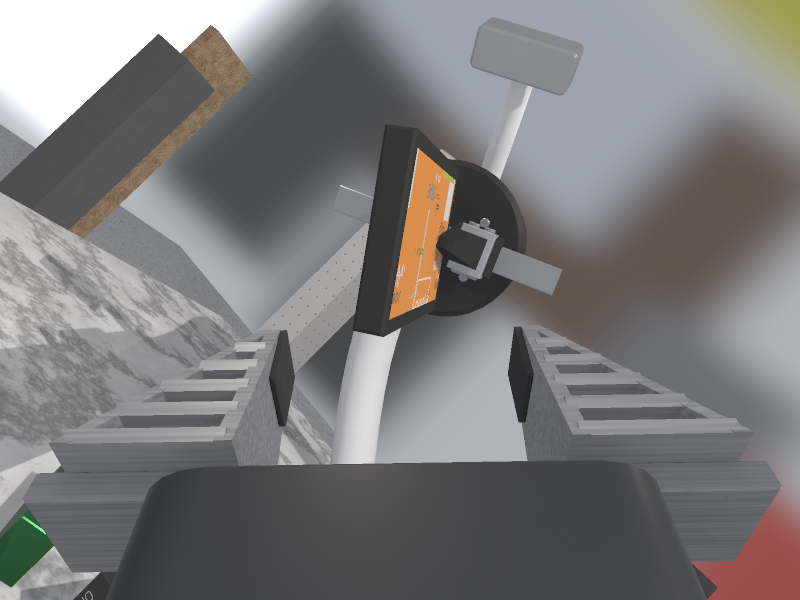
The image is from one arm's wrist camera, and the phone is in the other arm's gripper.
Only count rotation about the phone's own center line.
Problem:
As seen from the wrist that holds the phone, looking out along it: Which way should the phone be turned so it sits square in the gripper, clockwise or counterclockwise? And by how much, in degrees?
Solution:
Counterclockwise, 11°
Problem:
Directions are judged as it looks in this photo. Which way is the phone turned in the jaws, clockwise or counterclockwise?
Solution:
Counterclockwise
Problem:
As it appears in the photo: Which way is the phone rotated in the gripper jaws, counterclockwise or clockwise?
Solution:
Counterclockwise
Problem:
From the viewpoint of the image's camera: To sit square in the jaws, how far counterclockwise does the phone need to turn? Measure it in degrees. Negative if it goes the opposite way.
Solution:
-11
